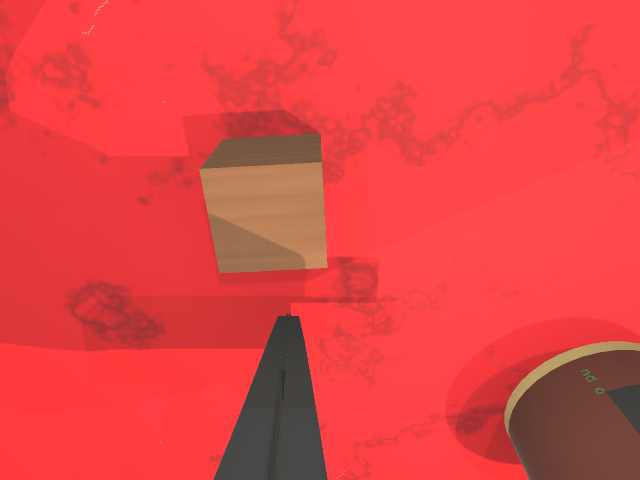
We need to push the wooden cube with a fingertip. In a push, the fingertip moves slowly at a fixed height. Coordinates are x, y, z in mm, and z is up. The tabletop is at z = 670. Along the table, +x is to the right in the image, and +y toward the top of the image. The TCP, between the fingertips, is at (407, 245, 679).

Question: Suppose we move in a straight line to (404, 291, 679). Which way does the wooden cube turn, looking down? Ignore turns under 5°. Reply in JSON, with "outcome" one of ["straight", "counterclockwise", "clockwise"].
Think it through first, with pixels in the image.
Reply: The push goes from (289, 329) to (275, 212).
In the image, it goes mostly up.
The center of mass is at (272, 199). Projected to the push's height, it's at (274, 192).
The push's line passes through the center of mass.
Pushing up, through the center of mass, slides it with almost no turn.
Answer: {"outcome": "straight"}
